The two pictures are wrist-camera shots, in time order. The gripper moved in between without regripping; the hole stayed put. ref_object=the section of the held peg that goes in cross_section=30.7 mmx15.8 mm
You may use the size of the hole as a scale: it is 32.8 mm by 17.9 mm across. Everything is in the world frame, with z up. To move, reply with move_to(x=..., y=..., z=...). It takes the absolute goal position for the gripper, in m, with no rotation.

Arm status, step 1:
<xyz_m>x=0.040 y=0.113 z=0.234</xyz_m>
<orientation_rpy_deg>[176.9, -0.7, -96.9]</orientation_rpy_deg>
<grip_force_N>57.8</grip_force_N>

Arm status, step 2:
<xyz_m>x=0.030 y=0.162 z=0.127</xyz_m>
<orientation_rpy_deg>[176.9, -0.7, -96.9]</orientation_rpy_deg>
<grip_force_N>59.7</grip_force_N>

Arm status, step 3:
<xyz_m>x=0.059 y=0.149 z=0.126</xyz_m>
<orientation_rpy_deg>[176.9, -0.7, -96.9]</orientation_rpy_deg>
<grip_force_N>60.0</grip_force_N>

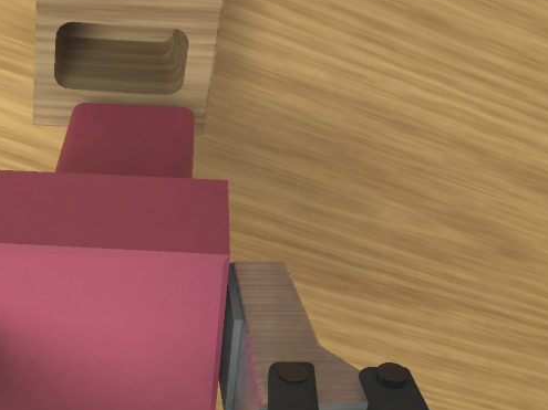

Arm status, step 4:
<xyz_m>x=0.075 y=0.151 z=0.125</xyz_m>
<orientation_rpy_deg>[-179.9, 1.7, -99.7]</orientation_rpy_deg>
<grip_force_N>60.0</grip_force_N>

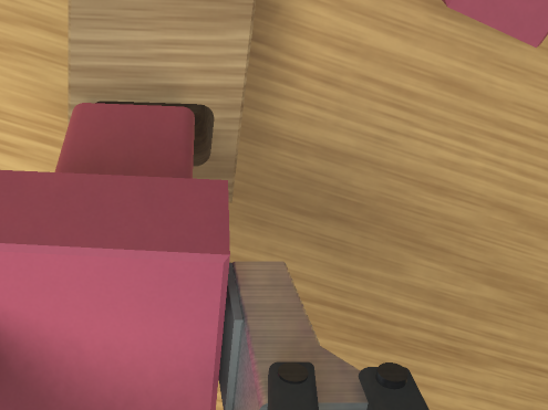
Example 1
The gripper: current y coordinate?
0.151

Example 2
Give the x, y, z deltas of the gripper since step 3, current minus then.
x=0.016 y=0.002 z=-0.001

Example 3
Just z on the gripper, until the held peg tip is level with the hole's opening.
move_to(x=0.075, y=0.151, z=0.118)
